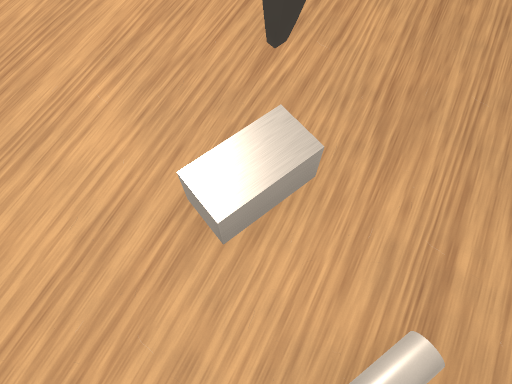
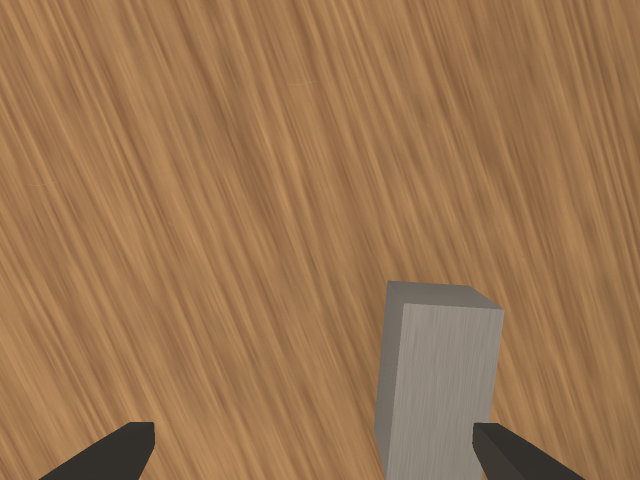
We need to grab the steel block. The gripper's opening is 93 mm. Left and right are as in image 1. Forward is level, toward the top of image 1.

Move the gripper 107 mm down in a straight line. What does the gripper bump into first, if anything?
The steel block
